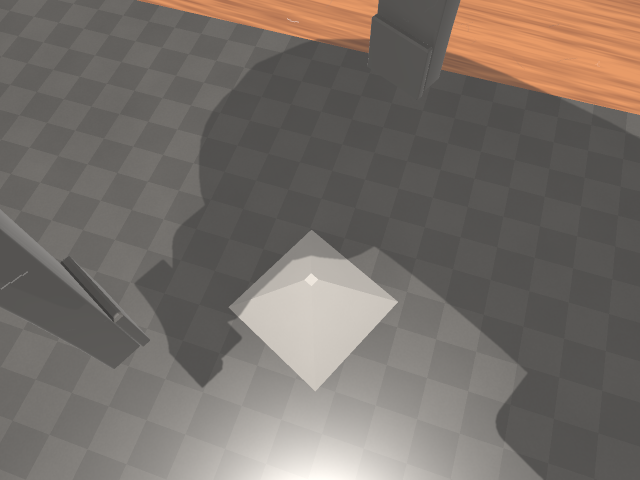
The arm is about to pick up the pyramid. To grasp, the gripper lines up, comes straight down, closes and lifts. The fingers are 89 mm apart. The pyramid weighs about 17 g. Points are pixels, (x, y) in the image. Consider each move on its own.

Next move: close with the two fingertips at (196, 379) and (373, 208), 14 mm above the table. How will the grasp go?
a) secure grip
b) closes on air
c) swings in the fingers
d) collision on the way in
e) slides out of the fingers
e

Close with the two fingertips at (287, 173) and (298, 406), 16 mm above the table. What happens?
It slips out of the fingers as they lift.
